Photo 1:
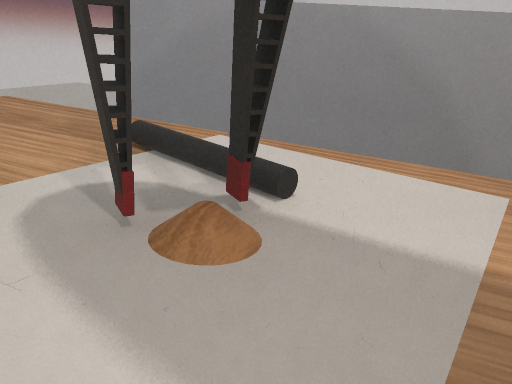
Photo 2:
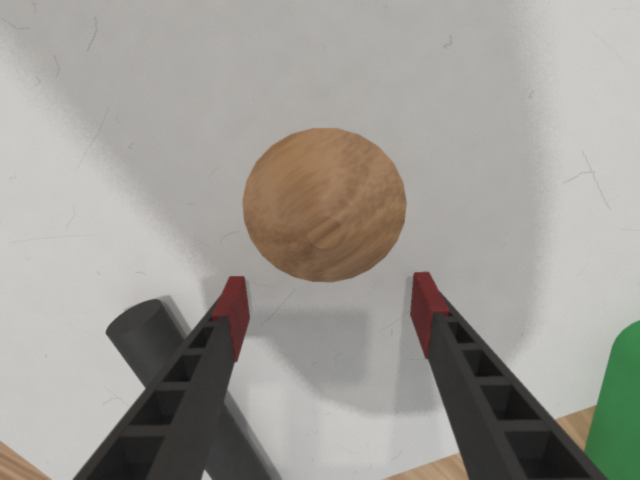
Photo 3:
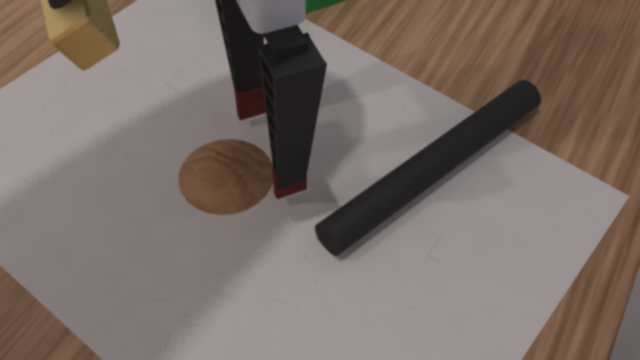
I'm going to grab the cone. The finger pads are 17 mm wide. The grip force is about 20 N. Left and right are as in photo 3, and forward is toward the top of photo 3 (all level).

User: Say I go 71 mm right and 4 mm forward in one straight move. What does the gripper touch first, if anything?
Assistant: The plastic rod
